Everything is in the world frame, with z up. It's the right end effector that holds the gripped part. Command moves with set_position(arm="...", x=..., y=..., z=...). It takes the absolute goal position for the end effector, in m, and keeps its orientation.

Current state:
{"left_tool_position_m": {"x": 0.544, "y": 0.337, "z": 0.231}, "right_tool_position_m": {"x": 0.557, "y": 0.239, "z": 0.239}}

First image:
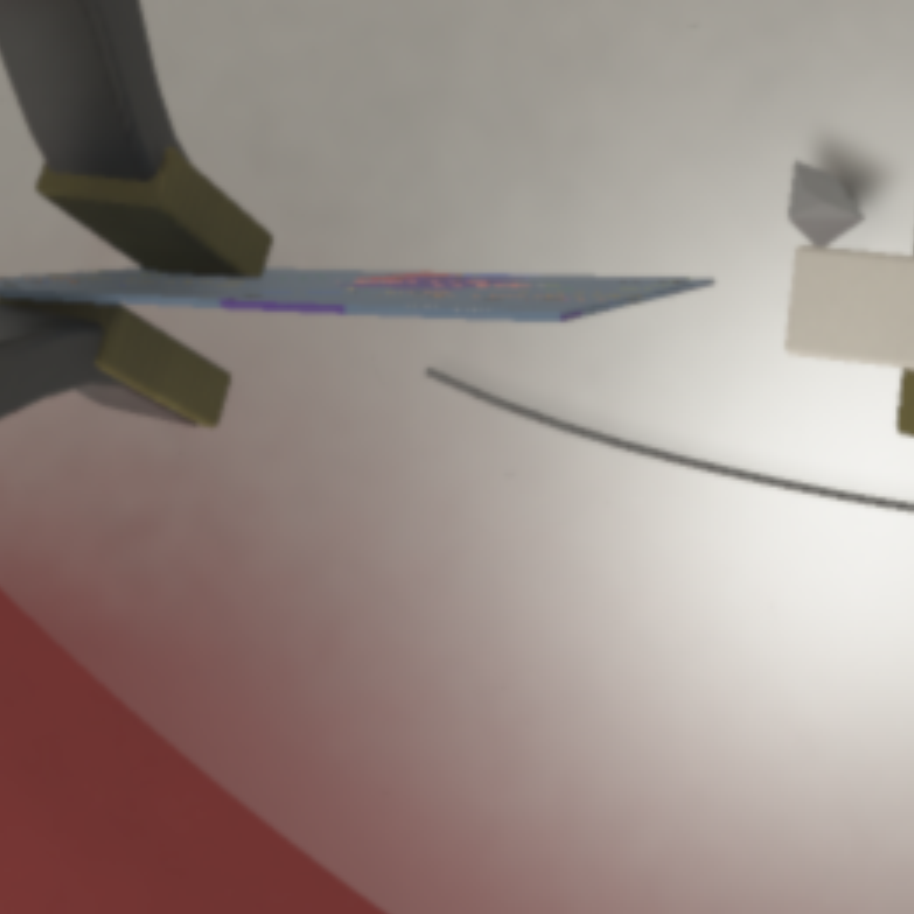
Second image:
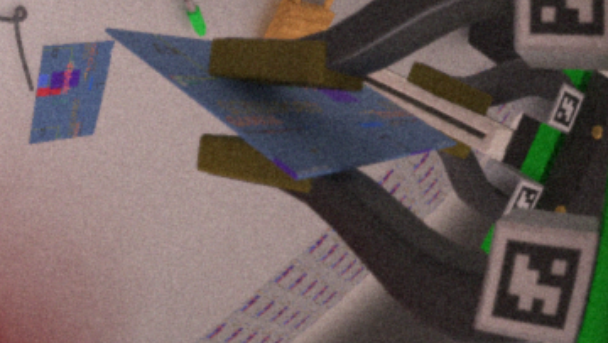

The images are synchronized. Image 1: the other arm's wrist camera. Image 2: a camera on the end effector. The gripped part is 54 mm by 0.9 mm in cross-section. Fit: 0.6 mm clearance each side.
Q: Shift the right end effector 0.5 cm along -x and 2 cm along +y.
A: set_position(arm="right", x=0.552, y=0.259, z=0.239)
